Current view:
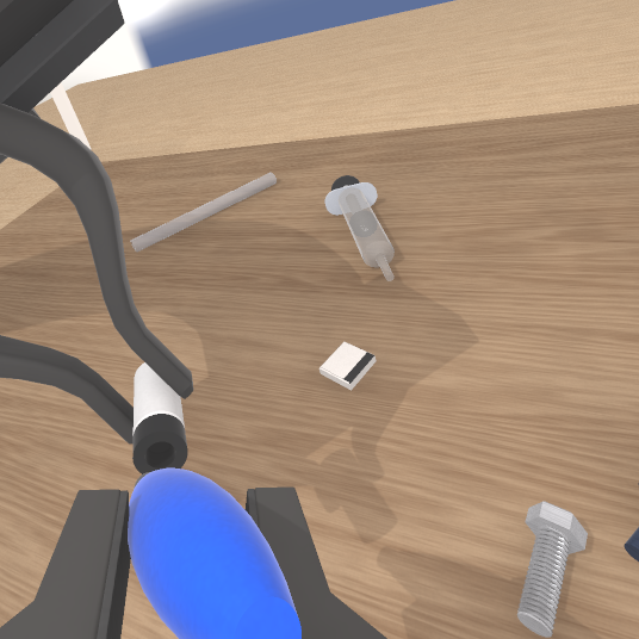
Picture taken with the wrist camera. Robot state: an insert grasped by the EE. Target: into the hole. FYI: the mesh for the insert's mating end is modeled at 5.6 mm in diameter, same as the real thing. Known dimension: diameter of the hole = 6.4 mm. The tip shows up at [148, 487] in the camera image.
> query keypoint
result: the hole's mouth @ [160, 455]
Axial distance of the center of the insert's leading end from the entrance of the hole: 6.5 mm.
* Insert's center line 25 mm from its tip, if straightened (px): [150, 618]
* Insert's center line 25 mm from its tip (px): [177, 526]
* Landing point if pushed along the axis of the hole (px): [147, 463]
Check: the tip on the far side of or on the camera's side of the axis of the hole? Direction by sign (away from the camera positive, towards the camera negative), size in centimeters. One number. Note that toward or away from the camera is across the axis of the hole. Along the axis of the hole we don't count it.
0.18
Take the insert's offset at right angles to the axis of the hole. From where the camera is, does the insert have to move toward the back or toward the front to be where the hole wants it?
front
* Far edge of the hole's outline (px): [160, 468]
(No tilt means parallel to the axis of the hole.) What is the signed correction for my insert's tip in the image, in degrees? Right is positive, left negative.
10°
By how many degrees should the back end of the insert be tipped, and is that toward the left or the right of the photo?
10°, toward the left.
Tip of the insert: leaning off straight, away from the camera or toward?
Away
